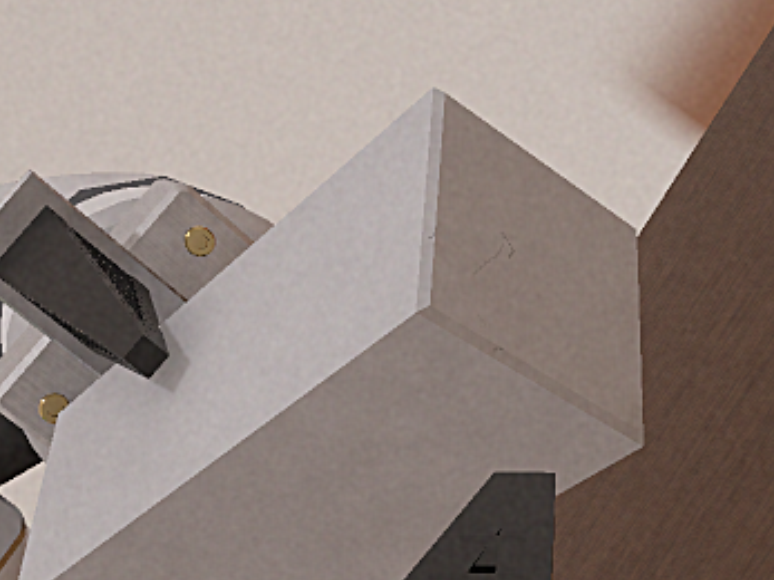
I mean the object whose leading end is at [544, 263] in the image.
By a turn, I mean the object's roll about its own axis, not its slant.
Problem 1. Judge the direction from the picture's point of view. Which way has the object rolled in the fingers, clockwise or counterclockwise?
counterclockwise
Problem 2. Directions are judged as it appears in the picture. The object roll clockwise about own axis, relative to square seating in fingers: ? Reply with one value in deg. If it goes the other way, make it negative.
-15
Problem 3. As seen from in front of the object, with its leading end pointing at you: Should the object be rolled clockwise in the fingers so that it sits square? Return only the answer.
yes
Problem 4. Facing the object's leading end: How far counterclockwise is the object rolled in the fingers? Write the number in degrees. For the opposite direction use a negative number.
15
